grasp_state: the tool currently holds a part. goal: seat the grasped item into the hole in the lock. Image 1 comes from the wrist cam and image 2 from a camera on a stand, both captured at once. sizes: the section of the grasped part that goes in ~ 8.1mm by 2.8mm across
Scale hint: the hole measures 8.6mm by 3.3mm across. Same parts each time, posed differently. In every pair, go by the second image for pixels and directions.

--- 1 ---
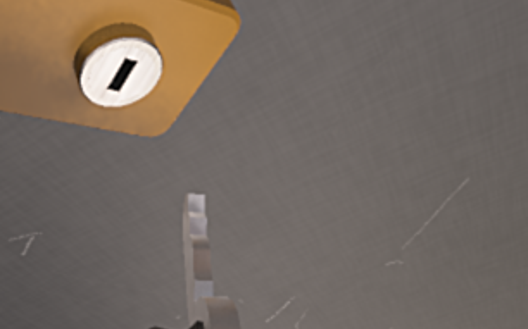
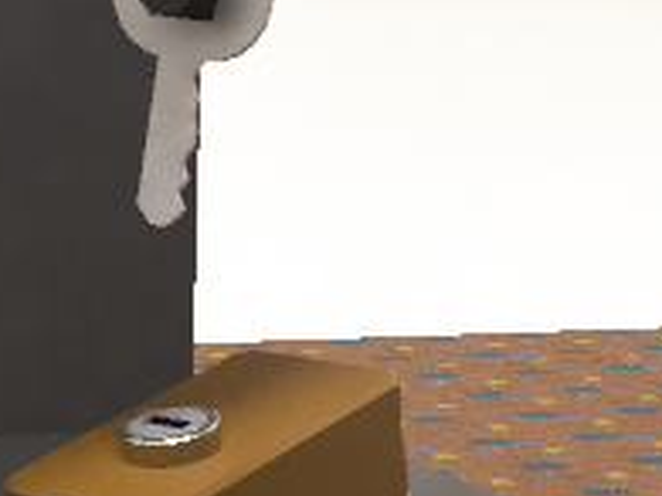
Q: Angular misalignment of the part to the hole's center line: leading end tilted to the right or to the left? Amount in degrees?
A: Left, 15.6 degrees
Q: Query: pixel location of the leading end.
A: [159, 225]
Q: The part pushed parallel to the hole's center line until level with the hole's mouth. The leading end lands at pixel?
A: [184, 426]

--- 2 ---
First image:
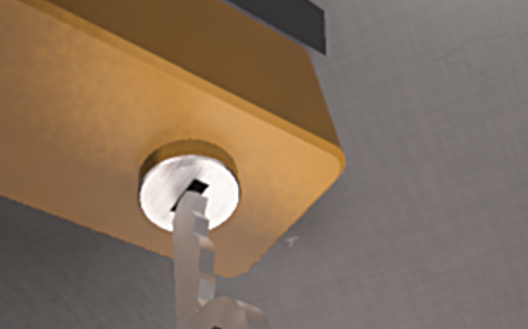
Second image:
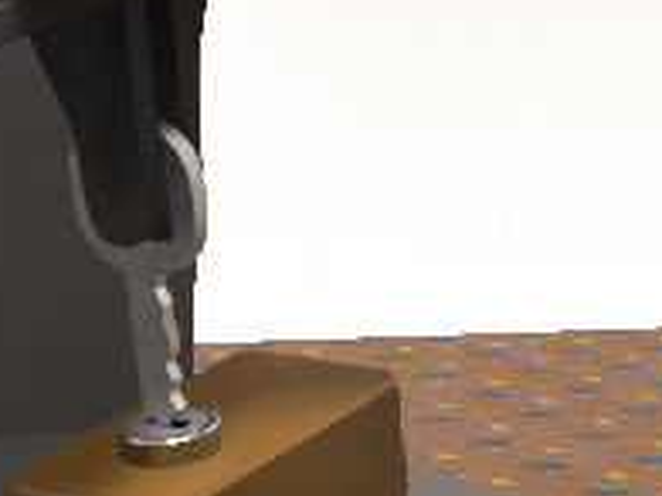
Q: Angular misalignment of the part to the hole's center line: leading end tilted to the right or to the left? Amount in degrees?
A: 0.0 degrees
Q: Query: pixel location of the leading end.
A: [167, 421]
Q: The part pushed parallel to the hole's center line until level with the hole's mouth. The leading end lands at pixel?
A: [167, 422]

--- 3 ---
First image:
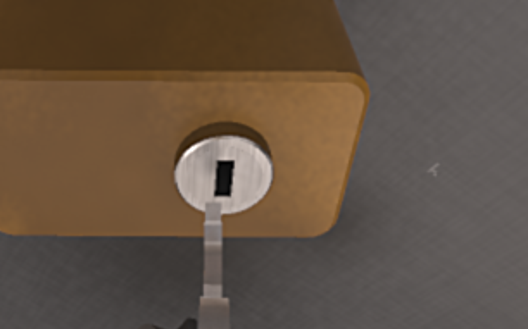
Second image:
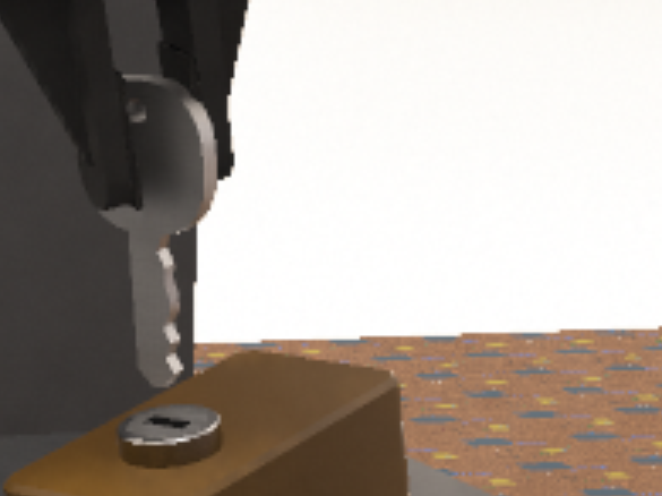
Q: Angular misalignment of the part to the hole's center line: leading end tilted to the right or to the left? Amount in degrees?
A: Left, 3.1 degrees
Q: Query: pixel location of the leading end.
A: [162, 384]
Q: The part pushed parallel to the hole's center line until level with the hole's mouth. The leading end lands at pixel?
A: [166, 416]
